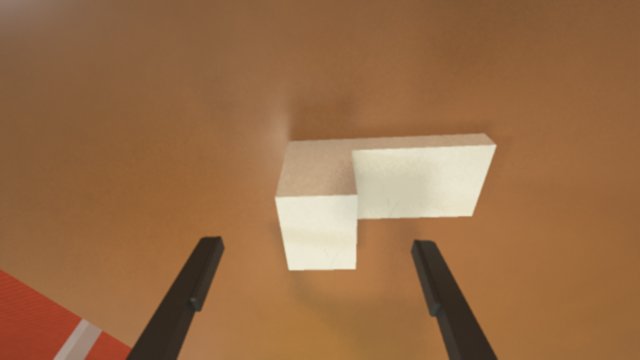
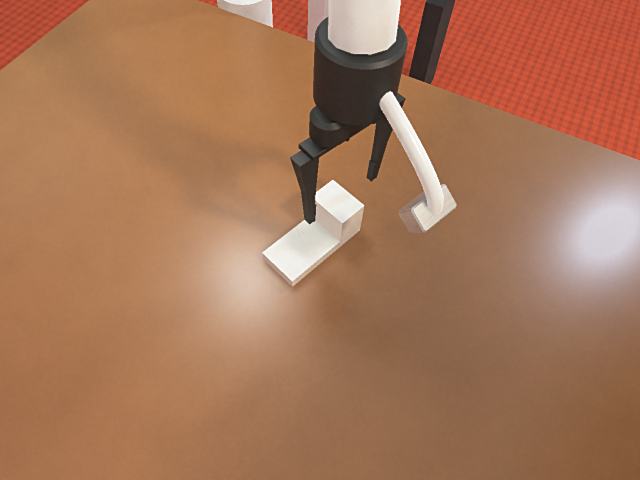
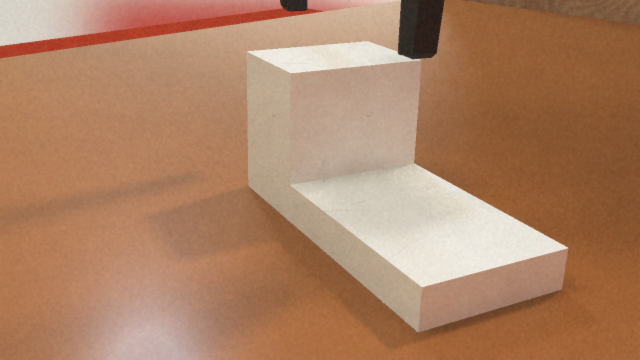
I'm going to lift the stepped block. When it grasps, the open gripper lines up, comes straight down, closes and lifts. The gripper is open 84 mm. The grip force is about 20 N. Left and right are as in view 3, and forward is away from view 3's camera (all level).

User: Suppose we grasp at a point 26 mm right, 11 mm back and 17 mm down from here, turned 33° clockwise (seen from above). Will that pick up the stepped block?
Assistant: No
